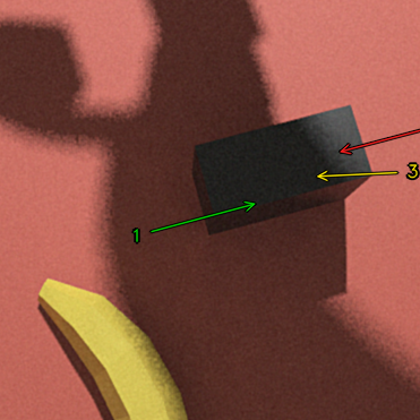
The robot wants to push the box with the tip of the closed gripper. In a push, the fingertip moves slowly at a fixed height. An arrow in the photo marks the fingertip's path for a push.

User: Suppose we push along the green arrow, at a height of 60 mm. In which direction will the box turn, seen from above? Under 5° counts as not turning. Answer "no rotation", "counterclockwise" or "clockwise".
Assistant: counterclockwise

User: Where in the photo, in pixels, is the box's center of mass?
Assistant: [275, 174]
